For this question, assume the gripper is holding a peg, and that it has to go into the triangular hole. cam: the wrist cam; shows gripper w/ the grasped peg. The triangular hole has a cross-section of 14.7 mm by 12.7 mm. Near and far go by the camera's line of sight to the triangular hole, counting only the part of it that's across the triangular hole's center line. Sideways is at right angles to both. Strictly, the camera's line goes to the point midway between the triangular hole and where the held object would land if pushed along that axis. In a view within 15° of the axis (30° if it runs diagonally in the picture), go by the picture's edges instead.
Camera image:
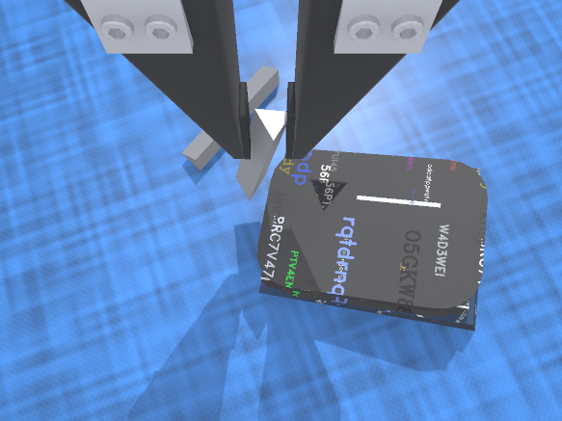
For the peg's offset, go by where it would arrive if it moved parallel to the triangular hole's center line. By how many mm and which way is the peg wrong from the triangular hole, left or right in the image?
28.4 mm left
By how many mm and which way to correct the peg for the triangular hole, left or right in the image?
28.4 mm right
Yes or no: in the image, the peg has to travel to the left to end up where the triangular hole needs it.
No
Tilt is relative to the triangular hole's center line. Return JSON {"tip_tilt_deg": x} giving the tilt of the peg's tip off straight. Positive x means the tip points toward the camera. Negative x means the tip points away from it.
{"tip_tilt_deg": -11.7}
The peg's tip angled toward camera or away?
away
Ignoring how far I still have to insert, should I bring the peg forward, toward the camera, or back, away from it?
I should bring it forward.
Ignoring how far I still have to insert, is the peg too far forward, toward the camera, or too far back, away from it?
It's too far back.
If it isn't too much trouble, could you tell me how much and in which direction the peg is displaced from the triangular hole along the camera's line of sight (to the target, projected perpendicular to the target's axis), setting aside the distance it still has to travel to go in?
15.4 mm away from the camera
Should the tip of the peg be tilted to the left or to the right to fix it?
The tip should be tilted to the right.
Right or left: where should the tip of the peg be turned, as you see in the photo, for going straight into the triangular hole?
right
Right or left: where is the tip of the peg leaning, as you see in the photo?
left
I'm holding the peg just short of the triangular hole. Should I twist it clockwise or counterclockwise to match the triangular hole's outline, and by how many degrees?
Clockwise, 10.7 degrees.
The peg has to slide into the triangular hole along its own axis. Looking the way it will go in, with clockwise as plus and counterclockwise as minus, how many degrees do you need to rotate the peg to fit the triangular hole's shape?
+10.7°
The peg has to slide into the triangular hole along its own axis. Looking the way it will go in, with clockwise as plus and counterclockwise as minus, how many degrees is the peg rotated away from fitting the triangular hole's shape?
-10.7°
